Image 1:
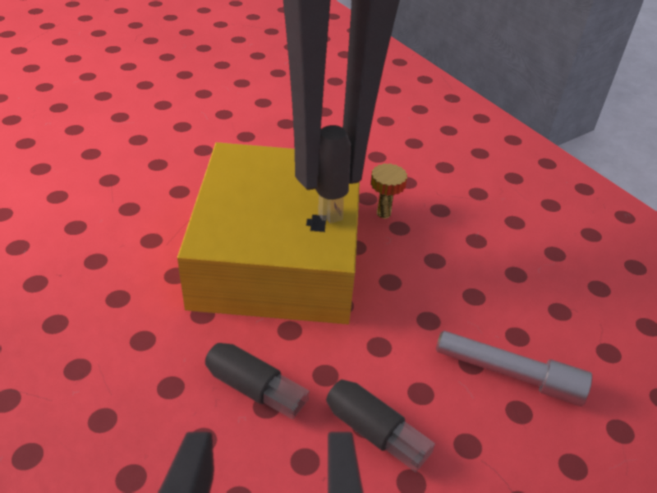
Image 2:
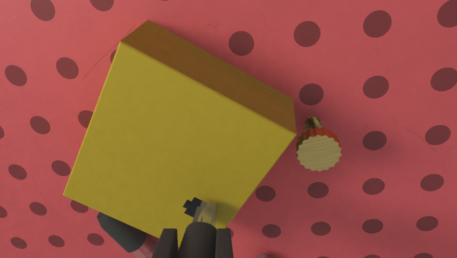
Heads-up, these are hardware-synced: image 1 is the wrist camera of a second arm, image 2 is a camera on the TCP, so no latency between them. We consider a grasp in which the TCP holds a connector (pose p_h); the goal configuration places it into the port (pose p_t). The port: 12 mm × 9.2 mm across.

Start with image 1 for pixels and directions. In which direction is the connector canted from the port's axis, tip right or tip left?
right
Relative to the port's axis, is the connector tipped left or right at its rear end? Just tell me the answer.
left
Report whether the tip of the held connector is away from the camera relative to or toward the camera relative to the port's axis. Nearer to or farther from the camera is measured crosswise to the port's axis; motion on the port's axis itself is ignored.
away
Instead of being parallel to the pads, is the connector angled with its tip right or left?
right
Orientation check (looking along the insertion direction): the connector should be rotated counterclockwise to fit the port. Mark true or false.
False
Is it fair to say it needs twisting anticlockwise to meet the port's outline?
No
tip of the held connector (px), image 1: [331, 214]
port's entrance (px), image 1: [318, 223]
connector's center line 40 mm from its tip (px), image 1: [332, 143]
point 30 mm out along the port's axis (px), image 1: [321, 171]
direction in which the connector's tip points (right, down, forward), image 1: [-0.01, 0.73, 0.69]
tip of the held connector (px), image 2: [209, 211]
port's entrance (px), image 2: [195, 208]
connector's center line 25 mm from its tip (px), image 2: [197, 252]
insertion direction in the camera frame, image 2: [0.11, -0.49, 0.86]
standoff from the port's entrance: 2.3 mm
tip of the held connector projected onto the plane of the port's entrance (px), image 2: [209, 207]
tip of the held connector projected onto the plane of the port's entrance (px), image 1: [331, 218]
